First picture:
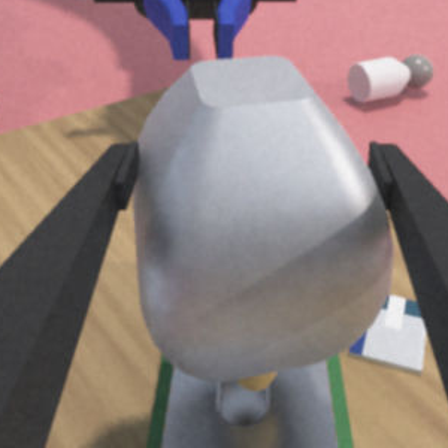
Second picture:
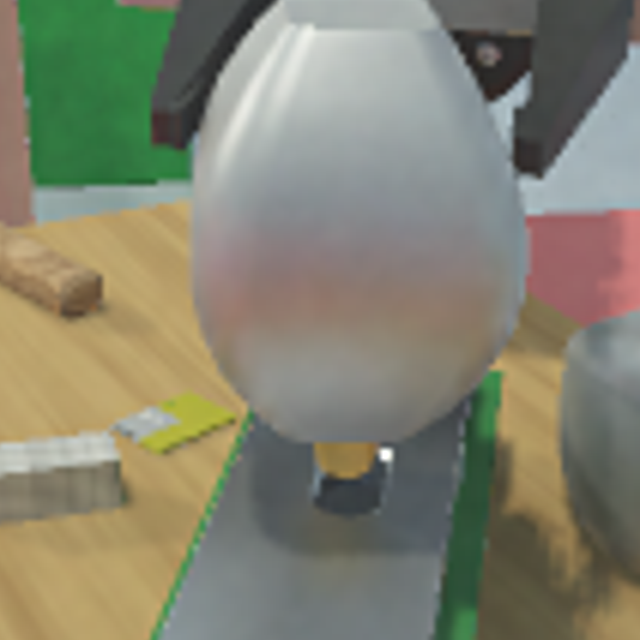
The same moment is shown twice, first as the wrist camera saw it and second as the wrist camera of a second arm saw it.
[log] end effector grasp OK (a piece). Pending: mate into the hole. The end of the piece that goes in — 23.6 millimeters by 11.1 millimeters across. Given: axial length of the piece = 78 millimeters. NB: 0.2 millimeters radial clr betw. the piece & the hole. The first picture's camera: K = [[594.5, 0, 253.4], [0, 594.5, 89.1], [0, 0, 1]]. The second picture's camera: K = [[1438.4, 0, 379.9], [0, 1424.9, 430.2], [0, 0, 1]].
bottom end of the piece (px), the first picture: (250, 359)
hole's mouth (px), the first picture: (243, 381)
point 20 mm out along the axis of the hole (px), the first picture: (242, 322)
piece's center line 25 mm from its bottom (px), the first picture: (249, 282)
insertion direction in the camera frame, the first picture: [0.00, 0.92, 0.39]
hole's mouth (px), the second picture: (352, 477)
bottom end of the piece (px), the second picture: (342, 449)
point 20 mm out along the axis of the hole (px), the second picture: (355, 380)
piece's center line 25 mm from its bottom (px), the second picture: (347, 323)
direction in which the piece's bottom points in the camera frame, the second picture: [-0.04, 0.87, 0.49]
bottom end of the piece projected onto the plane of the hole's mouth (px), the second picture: (341, 480)
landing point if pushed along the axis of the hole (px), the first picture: (250, 377)

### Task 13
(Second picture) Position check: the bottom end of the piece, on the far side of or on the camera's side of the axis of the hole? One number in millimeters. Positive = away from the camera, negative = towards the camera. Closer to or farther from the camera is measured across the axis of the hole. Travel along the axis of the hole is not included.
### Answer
-1

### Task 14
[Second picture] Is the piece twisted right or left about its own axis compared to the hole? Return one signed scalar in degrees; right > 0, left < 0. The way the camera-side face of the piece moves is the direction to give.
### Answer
+12

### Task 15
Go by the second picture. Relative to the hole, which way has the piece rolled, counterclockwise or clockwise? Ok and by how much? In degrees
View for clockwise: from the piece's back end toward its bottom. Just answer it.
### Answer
12° counterclockwise

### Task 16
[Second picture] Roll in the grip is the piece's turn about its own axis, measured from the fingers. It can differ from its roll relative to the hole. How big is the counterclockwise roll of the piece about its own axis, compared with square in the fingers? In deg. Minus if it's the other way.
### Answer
+12

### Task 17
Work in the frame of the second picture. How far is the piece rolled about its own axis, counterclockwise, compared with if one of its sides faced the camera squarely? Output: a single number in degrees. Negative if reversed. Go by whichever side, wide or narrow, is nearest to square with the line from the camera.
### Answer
+5
